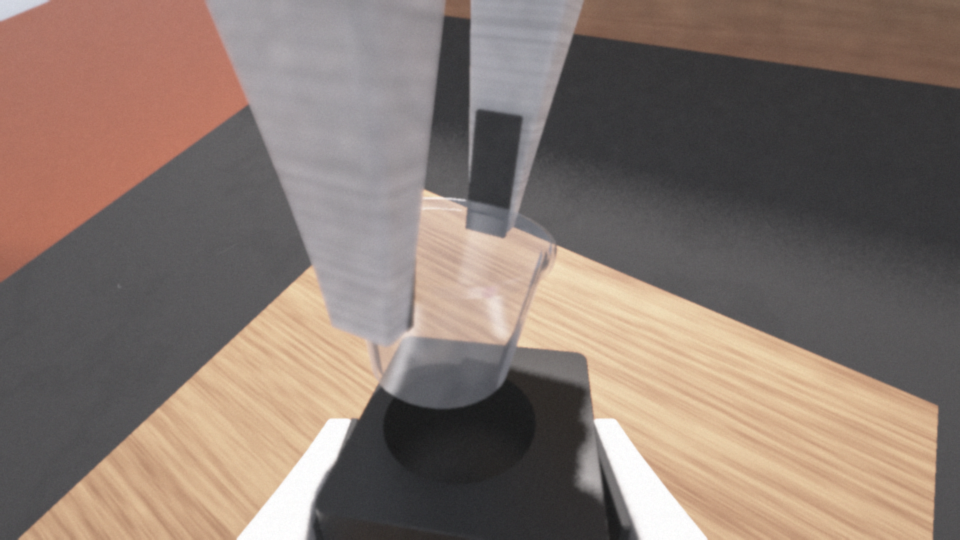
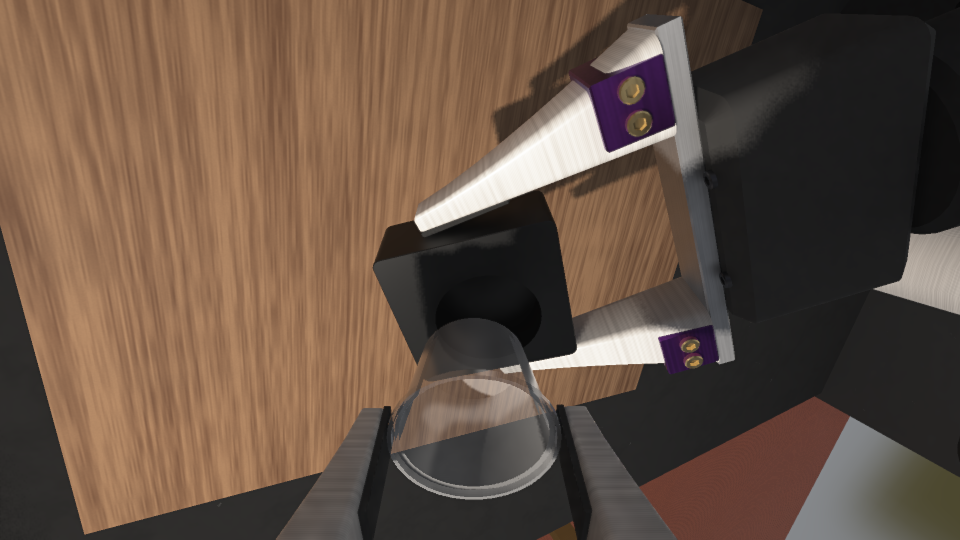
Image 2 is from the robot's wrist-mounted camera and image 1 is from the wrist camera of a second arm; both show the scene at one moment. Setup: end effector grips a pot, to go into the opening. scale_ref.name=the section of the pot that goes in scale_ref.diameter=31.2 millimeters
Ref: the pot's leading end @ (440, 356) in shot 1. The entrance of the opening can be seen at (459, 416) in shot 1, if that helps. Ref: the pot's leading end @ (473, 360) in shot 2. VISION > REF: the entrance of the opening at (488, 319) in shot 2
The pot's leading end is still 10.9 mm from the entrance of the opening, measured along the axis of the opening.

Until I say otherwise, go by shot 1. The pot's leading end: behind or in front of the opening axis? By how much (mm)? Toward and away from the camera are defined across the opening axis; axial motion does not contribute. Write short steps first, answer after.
Shot 1: leading end at (440, 356), opening at (459, 416)
Shot 2: leading end at (473, 360), opening at (488, 319)
Let g be the gap along the axis, d the offset away from shot 1's camera, and s the offset to the right in shot 1
s ≈ -3.9 mm
In shot 1 it looks 13.1 mm out along the axis: 0.7 g + 0.71 d + 0.02 s = 13.1
In shot 2 it looks -5.5 mm across the axis (right is positive): -0.91 d - 0.41 s = -5.5
Solving: g = 10.9 mm, d = 7.8 mm
=> 7.8 mm behind

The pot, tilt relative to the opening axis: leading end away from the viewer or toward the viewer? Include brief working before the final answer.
Leading end at (440, 356)
30 mm back along its center line: (449, 236)
If it were straight, that would be at (435, 233)
The difference has a component of 2.3 px toward the viewer
At about 1.85 px/mm, that's 2.3 / 1.85 = 1.2 mm
Its rear end leans asin(1.2 / 30) = 2° that way, so its leading end points away from the viewer
=> away

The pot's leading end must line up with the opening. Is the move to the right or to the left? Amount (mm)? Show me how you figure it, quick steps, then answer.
Leading end at (440, 356), opening at (459, 416)
Gap along the axis ≈ 10.9 mm
Pushed straight in, it lands at (442, 392)
Its miss has a component of 16.7 px to the left
Scale that way ≈ 4.31 px/mm
Offset = 16.7 / 4.31 = 3.9 mm
=> 3.9 mm right
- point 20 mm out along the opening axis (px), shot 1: (458, 343)
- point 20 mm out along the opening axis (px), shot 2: (491, 365)
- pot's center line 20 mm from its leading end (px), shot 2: (473, 409)
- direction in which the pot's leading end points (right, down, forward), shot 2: [0.00, -0.45, 0.89]
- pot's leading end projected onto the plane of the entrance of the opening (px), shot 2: (472, 336)
